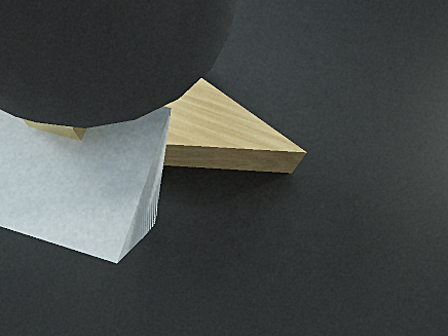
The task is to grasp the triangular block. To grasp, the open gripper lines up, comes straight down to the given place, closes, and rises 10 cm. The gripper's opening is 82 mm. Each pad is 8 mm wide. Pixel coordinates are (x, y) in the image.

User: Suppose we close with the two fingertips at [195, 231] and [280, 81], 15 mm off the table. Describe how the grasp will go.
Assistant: It's held firmly, and lifts cleanly.
